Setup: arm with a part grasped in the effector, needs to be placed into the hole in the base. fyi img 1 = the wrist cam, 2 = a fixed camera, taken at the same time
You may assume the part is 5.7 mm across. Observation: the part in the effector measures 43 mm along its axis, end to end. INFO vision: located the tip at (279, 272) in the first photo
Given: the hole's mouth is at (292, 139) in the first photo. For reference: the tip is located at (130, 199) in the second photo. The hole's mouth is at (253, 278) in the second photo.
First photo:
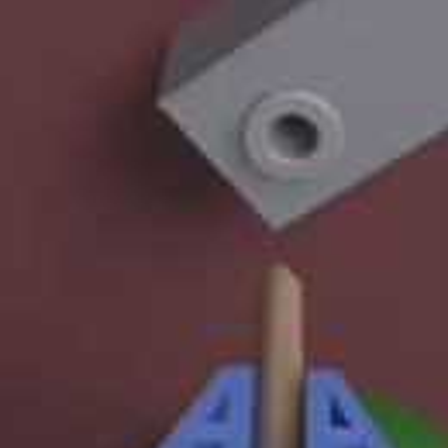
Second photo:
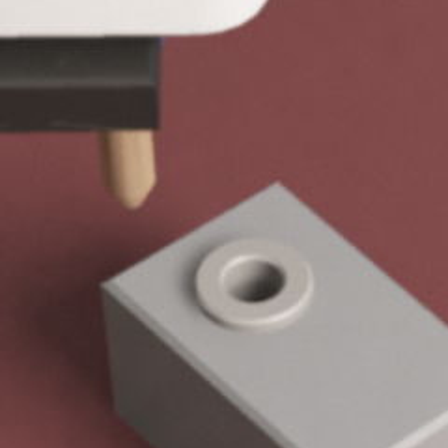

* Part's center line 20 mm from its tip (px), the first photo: (277, 379)
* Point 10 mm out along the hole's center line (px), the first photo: (290, 181)
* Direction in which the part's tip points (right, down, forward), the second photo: [-0.11, 0.63, 0.77]
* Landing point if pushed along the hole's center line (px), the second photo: (137, 274)
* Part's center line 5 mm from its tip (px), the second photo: (127, 168)
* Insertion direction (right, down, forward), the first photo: [-0.02, -0.64, 0.77]
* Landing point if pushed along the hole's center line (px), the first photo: (281, 219)
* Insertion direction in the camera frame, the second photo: [-0.11, 0.65, 0.76]
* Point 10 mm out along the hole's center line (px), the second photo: (249, 217)
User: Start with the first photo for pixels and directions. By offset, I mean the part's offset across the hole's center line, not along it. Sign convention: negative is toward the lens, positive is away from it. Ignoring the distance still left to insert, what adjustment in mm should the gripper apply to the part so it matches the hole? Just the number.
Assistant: -12.7
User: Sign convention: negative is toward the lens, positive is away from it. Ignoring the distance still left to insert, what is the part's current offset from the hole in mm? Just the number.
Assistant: 12.7
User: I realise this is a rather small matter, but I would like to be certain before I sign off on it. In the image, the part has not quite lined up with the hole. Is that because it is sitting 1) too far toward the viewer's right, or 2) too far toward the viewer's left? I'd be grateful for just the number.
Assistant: 2
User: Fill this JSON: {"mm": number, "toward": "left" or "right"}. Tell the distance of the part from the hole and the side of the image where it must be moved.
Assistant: {"mm": 0.9, "toward": "right"}
